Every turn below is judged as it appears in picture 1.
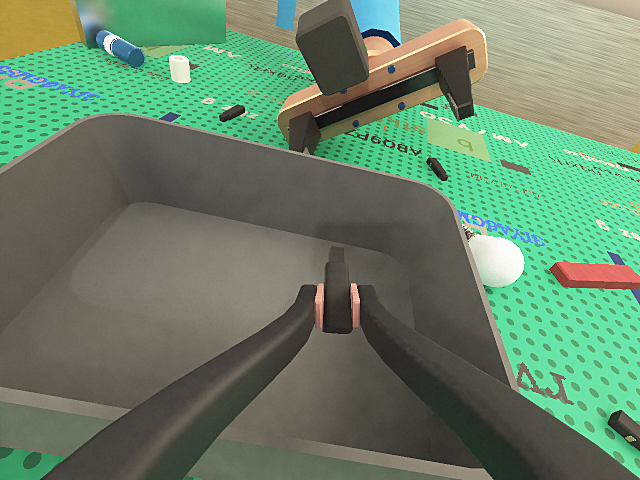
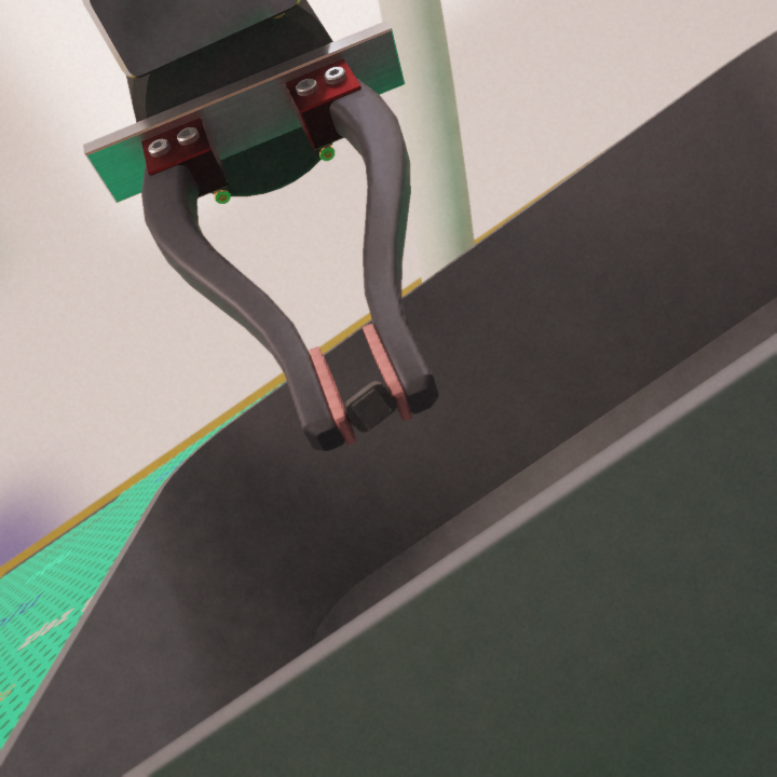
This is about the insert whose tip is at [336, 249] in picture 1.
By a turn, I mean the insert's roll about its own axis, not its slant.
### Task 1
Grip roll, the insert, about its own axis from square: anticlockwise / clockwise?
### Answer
Clockwise
